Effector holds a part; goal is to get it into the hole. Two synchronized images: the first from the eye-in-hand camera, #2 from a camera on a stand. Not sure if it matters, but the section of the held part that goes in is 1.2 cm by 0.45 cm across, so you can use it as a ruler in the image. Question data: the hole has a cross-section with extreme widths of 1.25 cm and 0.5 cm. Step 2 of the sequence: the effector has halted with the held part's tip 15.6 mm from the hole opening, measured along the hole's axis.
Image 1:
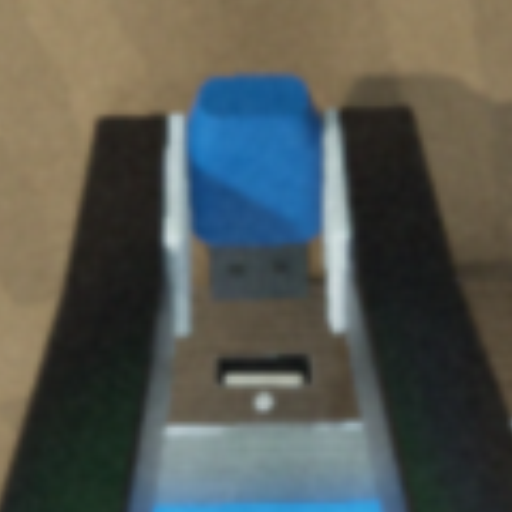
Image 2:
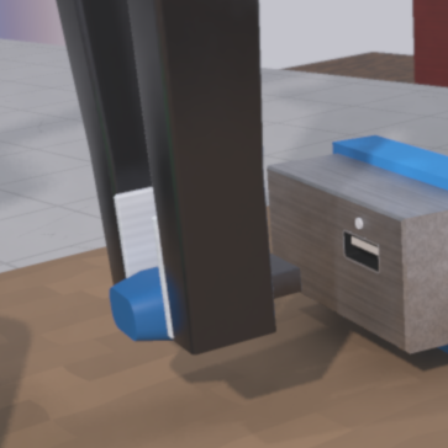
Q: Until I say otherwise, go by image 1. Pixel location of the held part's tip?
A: (259, 287)
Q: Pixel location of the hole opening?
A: (263, 370)
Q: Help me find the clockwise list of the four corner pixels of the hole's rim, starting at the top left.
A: (215, 356), (310, 354), (311, 384), (215, 386)
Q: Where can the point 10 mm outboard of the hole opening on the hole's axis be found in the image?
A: (262, 321)
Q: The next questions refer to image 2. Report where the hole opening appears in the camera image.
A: (361, 251)
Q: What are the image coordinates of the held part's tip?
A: (285, 271)
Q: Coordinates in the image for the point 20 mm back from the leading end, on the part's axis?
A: (181, 298)
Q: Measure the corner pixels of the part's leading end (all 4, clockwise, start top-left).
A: (269, 251), (300, 267), (302, 291), (271, 274)
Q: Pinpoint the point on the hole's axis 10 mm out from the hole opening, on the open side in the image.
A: (312, 261)
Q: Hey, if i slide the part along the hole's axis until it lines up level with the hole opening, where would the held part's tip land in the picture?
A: (362, 255)
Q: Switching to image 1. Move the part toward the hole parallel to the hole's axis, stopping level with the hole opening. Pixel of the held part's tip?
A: (261, 366)
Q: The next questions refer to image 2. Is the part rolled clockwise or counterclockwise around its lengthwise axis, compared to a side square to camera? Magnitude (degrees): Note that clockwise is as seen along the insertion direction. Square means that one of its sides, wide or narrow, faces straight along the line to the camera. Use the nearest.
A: 20° clockwise
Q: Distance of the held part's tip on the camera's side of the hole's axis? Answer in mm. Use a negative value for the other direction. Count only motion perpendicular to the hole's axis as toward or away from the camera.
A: 0.0
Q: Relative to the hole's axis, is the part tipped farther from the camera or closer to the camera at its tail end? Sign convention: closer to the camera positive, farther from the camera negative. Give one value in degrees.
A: -1
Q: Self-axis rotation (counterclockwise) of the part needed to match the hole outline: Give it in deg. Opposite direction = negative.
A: 0
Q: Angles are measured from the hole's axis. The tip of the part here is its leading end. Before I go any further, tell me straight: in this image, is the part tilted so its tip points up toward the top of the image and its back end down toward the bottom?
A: Yes
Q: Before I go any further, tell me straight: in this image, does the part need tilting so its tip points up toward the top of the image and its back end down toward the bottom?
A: No
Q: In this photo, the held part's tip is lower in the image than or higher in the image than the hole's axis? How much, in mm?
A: 0.7 mm lower
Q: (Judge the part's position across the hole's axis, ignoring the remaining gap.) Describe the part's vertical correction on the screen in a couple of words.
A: Move it up
